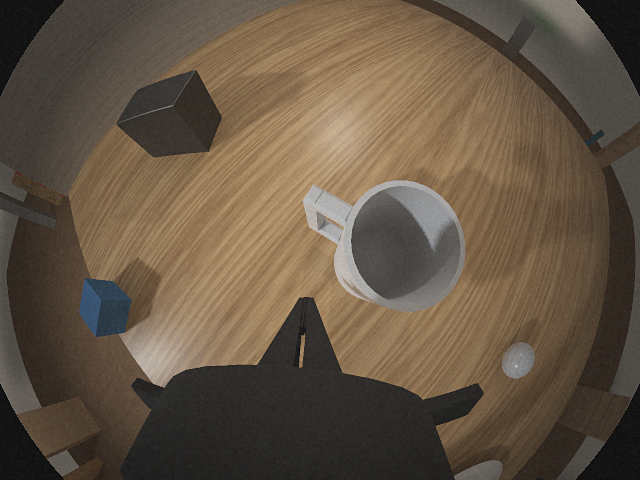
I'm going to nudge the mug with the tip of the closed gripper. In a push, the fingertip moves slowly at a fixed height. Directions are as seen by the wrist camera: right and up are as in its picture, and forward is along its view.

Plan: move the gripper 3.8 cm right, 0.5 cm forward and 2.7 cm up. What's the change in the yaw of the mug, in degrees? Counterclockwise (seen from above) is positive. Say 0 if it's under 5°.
0
